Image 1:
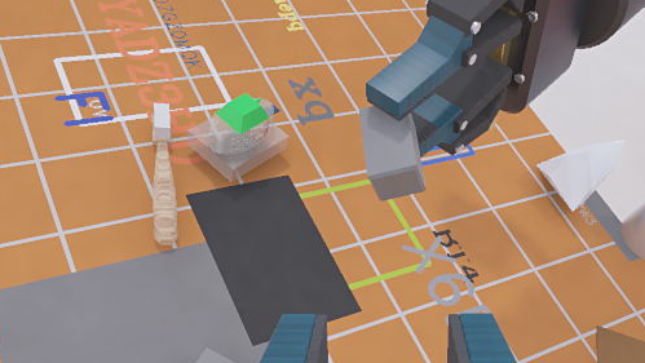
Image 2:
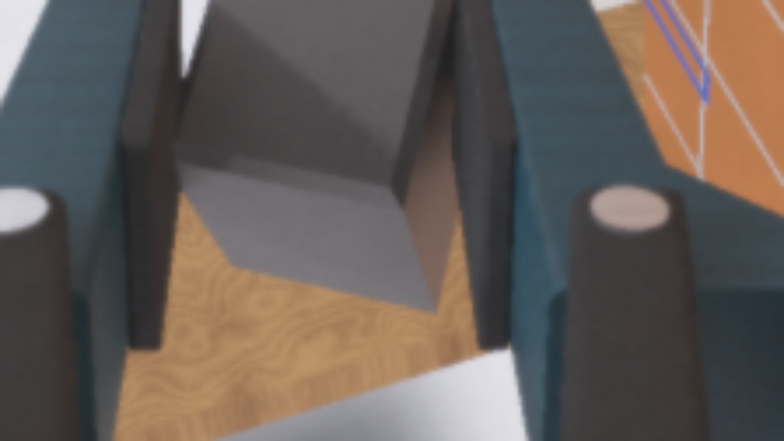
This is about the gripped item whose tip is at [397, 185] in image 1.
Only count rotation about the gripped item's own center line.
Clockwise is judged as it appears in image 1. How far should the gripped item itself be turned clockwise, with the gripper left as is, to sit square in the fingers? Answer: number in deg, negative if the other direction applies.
+15
